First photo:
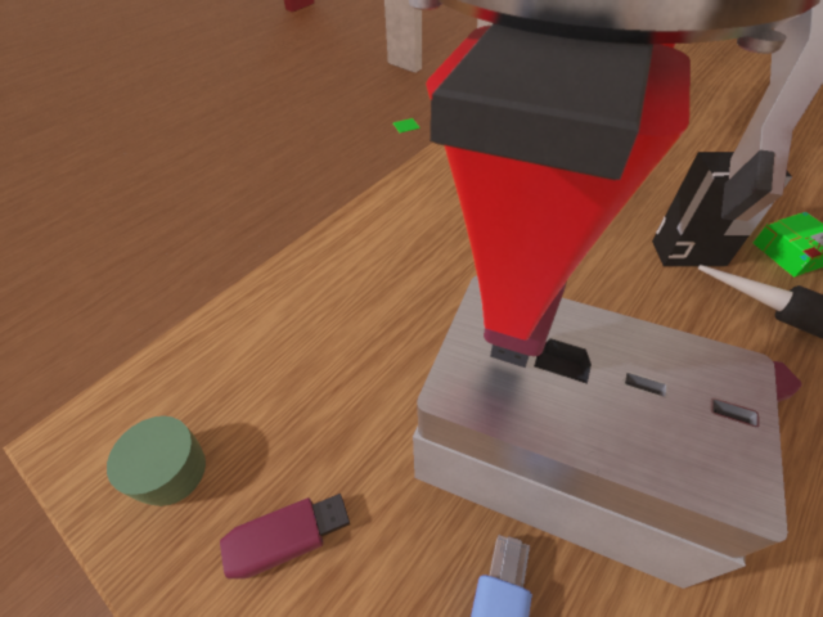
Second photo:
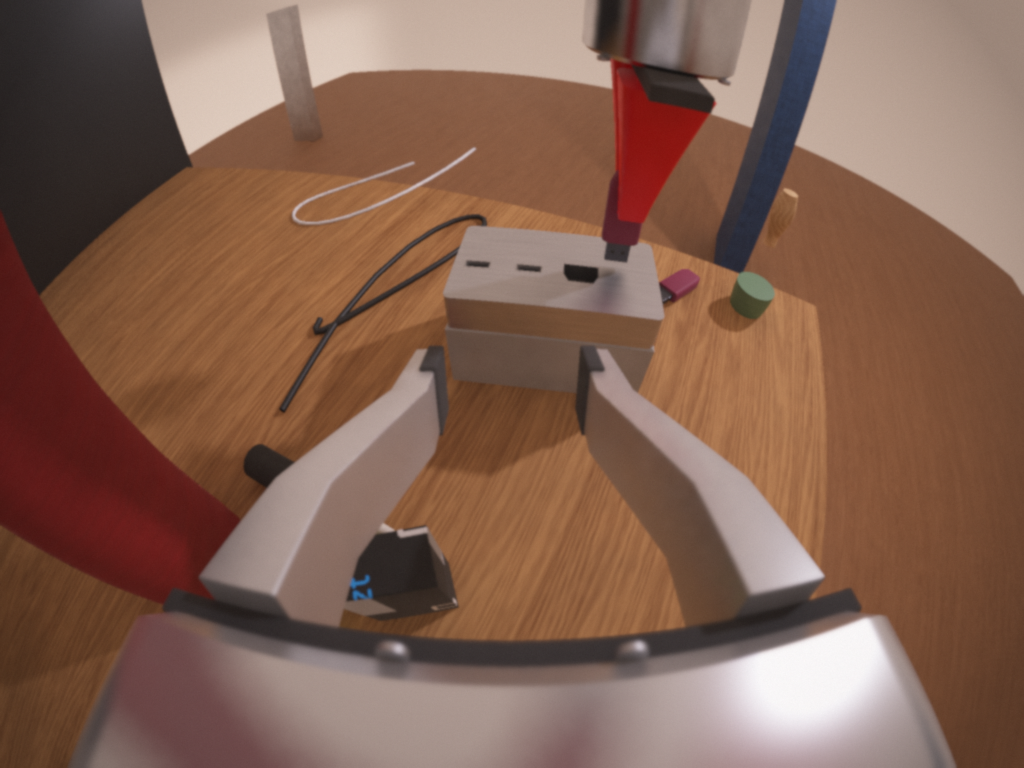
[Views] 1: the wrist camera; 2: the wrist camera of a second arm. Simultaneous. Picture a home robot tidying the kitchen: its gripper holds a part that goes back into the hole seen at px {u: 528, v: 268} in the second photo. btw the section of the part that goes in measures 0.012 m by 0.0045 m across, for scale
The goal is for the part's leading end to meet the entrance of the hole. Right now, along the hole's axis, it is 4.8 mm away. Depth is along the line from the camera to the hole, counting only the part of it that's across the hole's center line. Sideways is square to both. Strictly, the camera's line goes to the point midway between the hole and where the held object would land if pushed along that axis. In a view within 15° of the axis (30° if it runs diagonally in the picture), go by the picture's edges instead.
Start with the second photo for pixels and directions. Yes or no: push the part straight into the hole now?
No. Tilt the part's top 3° toward the viewer, pivoting on its tip. Move the part 43 mm to the left and 12 mm toward the viewer. Then slide it straight in.
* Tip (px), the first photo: (509, 357)
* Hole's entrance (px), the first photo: (645, 384)
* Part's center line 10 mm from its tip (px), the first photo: (513, 341)
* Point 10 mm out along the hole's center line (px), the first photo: (657, 368)
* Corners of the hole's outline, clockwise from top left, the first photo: (626, 372), (666, 384), (665, 397), (624, 384)
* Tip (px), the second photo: (615, 259)
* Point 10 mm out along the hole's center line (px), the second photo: (529, 252)
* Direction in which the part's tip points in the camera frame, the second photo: [-0.02, 0.64, 0.77]
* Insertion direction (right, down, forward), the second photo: [-0.01, 0.59, 0.81]
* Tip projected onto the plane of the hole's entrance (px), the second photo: (613, 266)
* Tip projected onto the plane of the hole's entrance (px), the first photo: (507, 365)
